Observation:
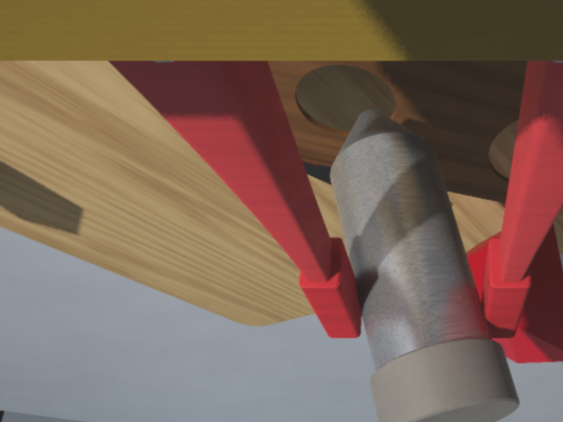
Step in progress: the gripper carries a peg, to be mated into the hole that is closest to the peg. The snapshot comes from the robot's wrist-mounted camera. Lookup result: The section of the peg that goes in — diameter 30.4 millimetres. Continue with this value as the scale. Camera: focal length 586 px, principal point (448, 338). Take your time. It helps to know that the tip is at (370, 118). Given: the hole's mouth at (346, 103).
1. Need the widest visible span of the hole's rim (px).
102
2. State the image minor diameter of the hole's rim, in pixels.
70
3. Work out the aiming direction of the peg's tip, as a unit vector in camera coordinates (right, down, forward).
[-0.26, -0.91, 0.32]
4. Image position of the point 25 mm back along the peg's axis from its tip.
(389, 189)
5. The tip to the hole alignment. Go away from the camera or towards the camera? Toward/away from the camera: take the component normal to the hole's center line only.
Away
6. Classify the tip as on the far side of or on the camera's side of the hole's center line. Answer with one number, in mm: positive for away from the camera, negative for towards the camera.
-8.5
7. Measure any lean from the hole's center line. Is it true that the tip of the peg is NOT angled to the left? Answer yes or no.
no
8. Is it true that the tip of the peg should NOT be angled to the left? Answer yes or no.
yes
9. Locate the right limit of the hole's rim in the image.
(396, 110)
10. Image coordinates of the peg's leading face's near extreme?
(371, 109)
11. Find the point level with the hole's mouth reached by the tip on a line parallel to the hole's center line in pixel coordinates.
(372, 86)
